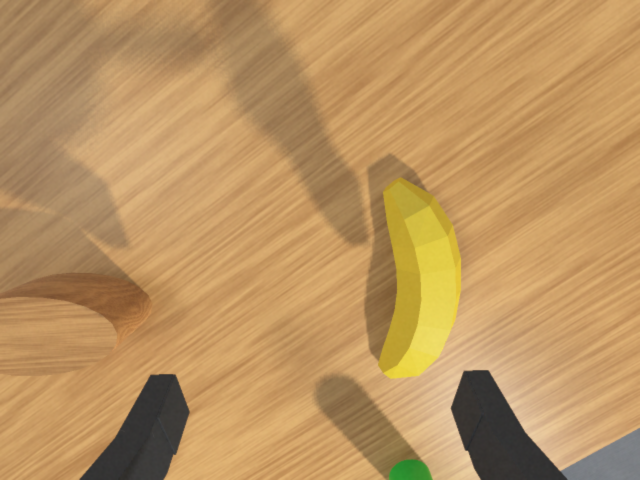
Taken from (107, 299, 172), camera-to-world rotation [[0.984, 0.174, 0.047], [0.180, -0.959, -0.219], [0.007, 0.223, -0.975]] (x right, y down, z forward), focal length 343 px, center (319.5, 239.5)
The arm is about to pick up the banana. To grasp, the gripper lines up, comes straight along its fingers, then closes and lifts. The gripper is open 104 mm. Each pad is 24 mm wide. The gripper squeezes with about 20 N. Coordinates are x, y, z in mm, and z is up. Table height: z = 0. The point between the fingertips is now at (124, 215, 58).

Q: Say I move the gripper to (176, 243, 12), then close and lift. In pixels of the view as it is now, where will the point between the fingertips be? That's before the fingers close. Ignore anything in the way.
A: (433, 299)

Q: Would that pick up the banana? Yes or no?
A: Yes
